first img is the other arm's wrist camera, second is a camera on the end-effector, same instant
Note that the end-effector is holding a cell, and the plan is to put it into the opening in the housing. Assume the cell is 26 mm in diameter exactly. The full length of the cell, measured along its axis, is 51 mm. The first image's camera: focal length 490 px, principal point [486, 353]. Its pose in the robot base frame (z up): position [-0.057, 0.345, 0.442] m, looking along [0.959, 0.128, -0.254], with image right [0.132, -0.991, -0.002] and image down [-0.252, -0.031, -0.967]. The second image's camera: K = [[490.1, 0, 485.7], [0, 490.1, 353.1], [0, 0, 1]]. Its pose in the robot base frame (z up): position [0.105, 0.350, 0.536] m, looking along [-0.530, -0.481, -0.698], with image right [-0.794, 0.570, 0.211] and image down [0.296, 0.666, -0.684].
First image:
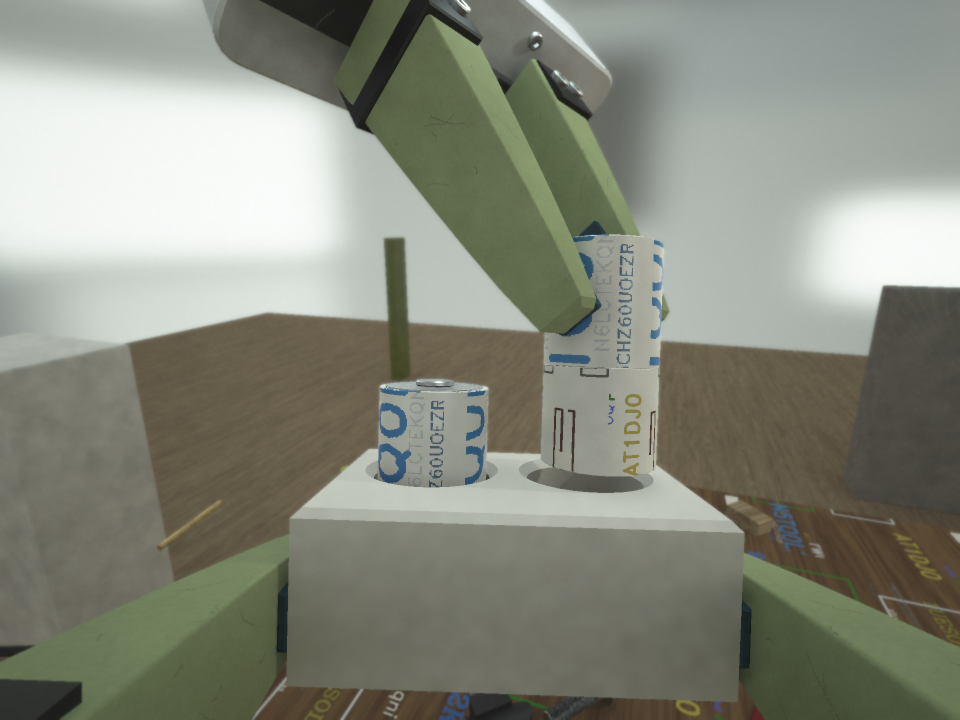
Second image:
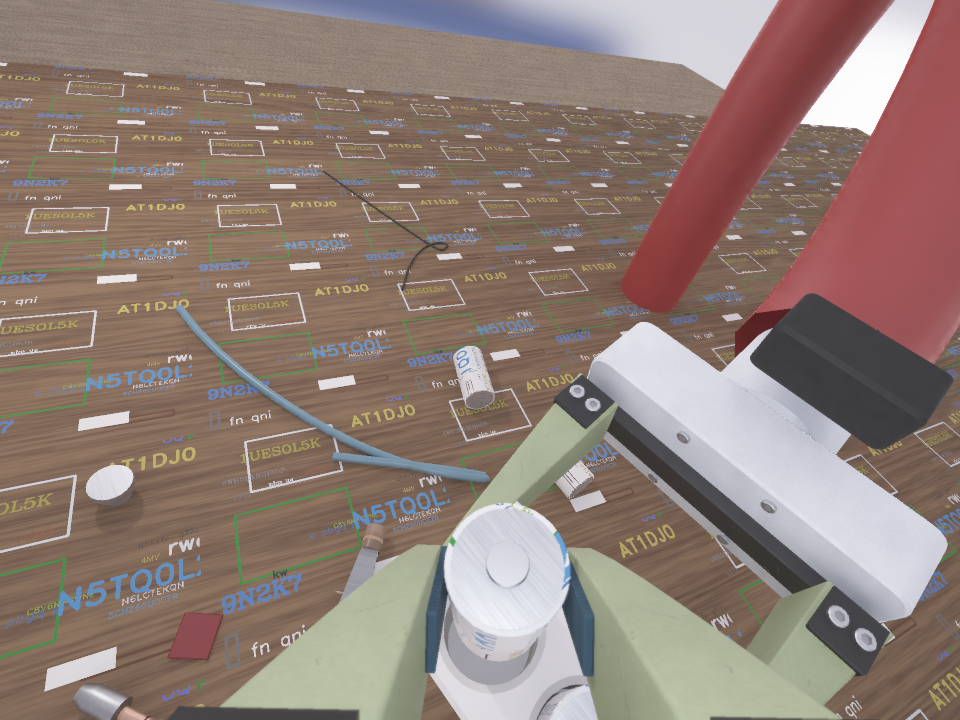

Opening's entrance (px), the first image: [584, 472]
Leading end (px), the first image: [596, 462]
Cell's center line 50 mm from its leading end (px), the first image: [604, 246]
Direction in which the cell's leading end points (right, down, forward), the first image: [-0.03, 1.00, 0.02]
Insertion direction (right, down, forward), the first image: [-0.03, 1.00, 0.02]
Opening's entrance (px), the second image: [491, 627]
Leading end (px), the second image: [498, 608]
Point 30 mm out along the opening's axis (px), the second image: [494, 608]
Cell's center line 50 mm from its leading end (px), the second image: [507, 564]
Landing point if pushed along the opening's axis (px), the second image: [497, 610]
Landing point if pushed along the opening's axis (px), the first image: [596, 477]
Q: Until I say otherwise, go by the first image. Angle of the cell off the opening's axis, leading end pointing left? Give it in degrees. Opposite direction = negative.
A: 0
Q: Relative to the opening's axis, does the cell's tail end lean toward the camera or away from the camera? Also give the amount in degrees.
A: 0 deg
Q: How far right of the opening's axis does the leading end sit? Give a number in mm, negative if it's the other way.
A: 3
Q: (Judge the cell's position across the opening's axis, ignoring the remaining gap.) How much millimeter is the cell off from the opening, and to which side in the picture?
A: 3 mm to the right
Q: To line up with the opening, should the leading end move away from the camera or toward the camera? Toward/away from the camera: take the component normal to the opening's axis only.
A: Away
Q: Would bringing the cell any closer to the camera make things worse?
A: Yes
